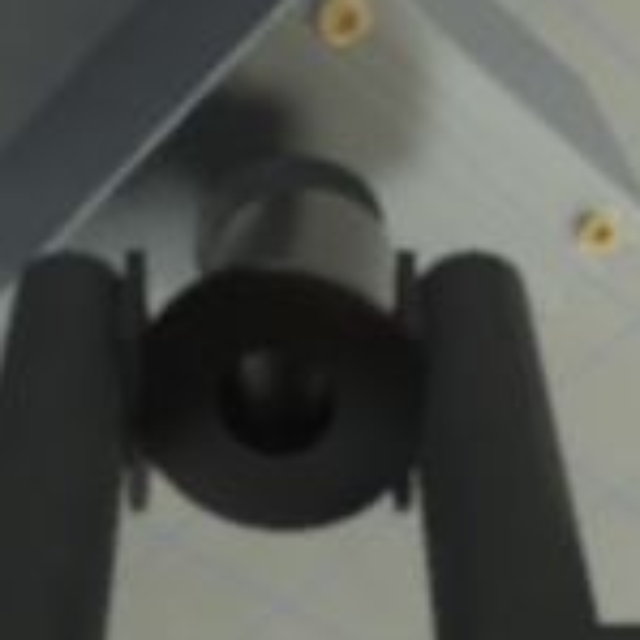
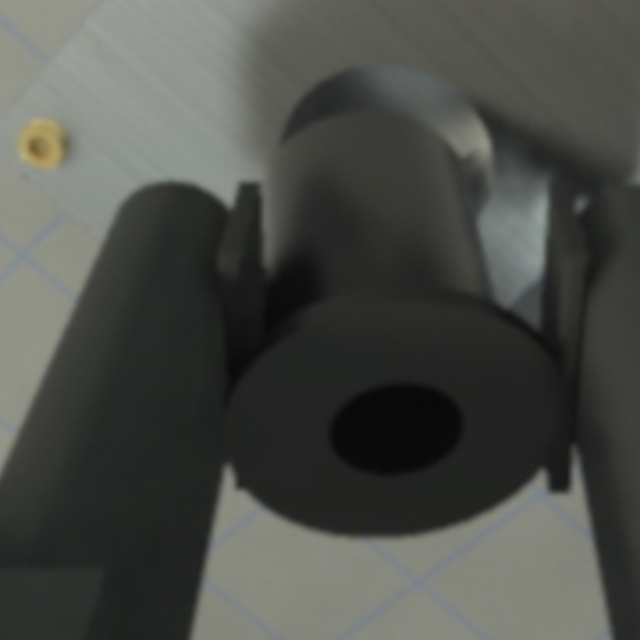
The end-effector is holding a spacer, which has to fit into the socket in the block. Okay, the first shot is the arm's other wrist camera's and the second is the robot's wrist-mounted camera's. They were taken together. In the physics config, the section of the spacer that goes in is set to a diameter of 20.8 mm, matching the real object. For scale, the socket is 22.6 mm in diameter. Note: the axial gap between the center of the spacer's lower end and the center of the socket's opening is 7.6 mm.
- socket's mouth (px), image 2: (384,167)
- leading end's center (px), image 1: (306,276)
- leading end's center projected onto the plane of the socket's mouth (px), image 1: (298,238)
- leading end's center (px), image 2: (363,198)
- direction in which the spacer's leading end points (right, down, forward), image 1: [0.11, -0.42, 0.90]
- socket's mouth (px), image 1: (288,239)
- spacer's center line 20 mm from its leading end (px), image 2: (383,338)
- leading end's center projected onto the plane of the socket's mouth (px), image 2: (373,167)
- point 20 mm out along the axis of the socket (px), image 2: (357,256)
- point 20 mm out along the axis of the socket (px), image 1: (311,346)
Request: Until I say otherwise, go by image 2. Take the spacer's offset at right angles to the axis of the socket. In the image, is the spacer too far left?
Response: Yes
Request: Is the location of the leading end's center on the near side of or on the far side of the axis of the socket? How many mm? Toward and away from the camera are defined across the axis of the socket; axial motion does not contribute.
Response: 0.4 mm to the far side
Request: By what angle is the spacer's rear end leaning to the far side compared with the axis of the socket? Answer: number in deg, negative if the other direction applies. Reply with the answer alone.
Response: 8.7
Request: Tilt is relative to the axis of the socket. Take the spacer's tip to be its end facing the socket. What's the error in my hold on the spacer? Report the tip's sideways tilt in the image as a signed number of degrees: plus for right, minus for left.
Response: -15.8°
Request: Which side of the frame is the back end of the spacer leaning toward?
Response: Right
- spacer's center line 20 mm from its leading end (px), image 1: (288,354)
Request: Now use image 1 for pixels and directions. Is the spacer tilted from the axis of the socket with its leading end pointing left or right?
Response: right
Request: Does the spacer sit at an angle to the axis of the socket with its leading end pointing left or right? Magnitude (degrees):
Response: 10.2° right
